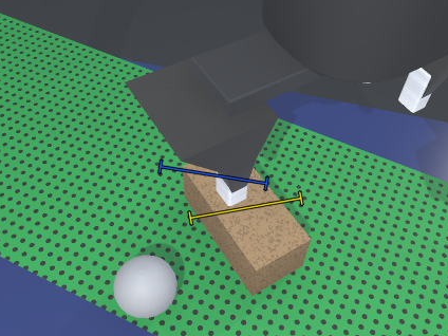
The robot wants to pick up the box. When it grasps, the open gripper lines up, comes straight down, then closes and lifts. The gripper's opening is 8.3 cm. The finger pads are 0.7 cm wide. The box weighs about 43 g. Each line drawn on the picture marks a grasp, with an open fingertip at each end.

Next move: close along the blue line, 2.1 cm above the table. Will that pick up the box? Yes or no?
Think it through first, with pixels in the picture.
Open fingertips: [160, 166] and [266, 183]
Way in: clear.
The fingers overlap it by 1.9 cm from their tips.
They meet a corner or a slope.
That's too steep for friction to hold.
Answer: No
